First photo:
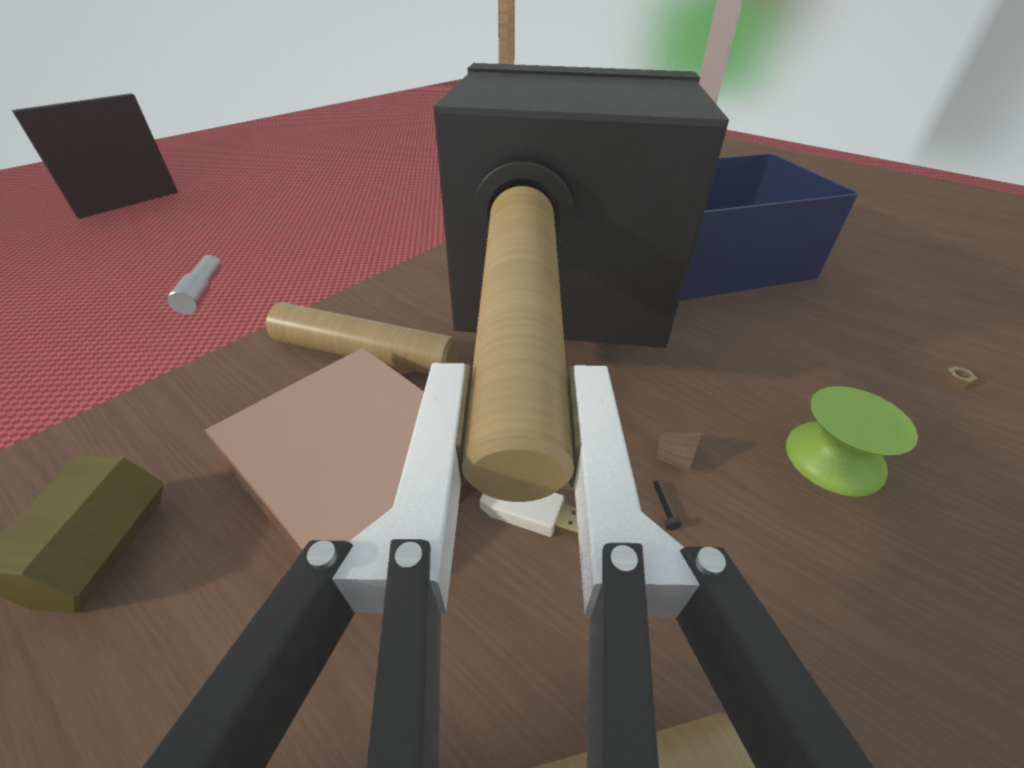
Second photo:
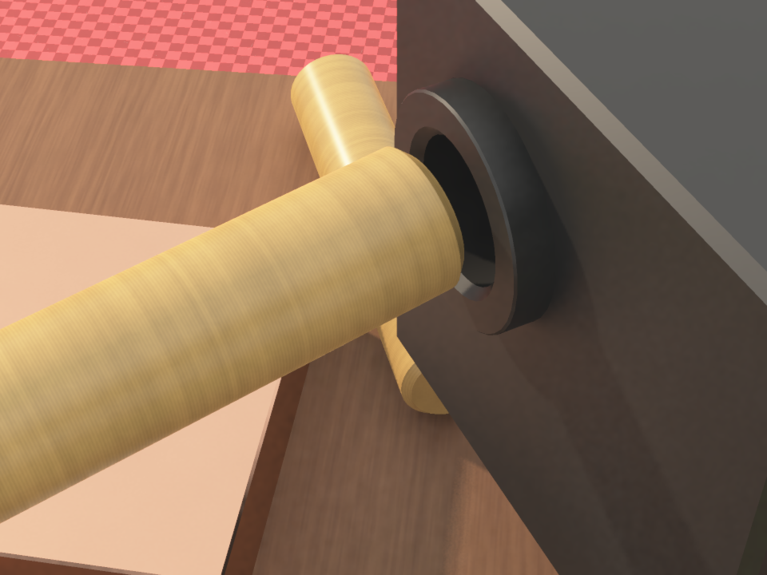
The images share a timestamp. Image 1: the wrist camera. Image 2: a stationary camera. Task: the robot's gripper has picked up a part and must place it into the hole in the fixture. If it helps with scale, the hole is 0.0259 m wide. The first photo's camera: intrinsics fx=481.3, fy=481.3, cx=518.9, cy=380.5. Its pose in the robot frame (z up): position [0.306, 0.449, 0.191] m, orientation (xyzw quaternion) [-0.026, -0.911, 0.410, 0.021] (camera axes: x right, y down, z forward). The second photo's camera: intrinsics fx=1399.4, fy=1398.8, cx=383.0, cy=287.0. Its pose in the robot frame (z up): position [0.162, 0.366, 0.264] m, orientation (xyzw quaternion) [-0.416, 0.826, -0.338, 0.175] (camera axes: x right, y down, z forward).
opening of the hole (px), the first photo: [523, 215]
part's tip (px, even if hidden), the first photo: [522, 215]
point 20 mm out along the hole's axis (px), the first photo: [517, 237]
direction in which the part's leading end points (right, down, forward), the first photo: [0.01, -0.72, 0.70]
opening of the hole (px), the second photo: [450, 214]
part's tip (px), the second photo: [427, 213]
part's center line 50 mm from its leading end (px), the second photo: [145, 353]
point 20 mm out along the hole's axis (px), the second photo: [337, 253]
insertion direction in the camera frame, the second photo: [0.90, -0.32, 0.31]
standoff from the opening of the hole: 4.2 mm
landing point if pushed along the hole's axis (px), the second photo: [450, 205]
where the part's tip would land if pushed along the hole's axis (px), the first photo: [523, 210]
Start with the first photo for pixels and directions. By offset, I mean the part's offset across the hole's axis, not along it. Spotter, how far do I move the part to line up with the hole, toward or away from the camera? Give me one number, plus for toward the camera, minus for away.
-2.1 mm
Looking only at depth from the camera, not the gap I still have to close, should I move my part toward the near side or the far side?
Toward the far side.
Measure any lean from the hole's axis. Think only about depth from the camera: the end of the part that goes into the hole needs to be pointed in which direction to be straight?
Away from the camera
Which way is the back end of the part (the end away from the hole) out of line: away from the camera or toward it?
Away from the camera
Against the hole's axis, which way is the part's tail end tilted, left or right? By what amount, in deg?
right, 7°
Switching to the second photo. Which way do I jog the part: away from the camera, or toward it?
away
